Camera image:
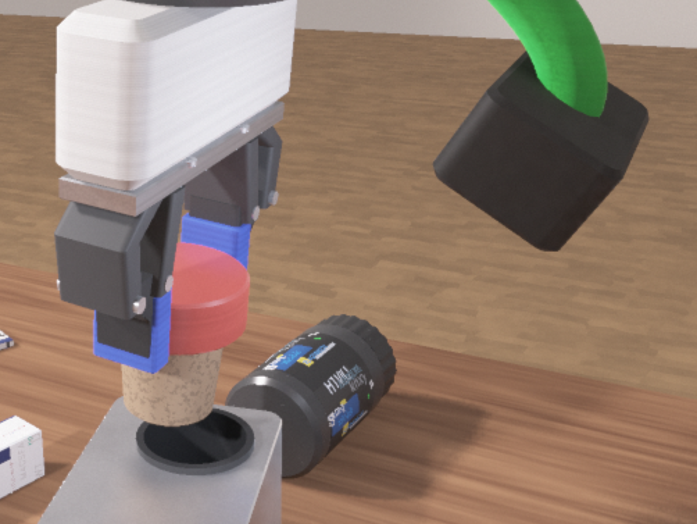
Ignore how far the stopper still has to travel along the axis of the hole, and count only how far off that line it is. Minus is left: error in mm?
-7.9 mm

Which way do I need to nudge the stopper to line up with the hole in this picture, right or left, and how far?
Right, 7.9 mm

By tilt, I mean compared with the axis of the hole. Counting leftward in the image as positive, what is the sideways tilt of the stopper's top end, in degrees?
-4°

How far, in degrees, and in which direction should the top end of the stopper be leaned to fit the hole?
4° to the left

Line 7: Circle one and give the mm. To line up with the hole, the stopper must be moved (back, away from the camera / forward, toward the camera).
Forward, toward the camera, 4.5 mm

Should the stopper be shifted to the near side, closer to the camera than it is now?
Yes

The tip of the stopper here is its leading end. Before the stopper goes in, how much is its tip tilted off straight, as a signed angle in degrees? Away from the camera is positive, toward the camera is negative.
+3°

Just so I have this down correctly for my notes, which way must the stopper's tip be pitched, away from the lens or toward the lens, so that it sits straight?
Toward
